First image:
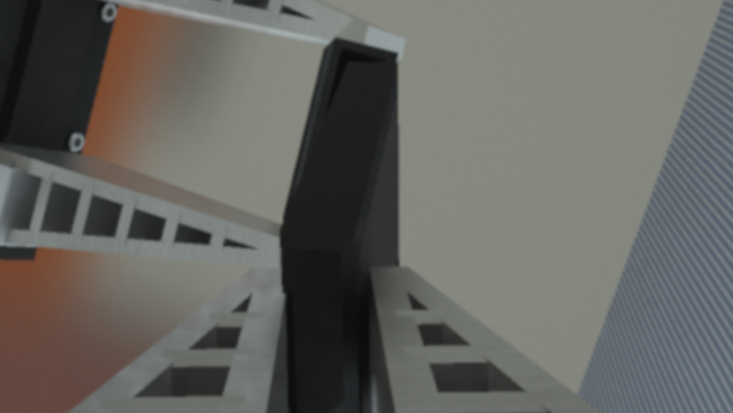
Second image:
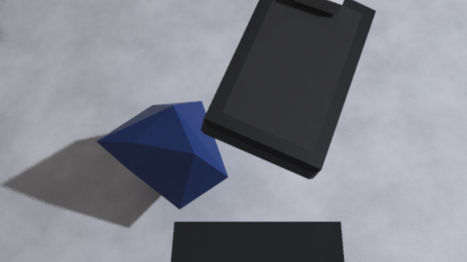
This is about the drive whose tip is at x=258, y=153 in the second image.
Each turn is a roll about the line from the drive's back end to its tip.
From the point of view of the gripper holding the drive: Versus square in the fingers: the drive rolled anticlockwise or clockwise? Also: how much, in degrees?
Anticlockwise, 1 degree
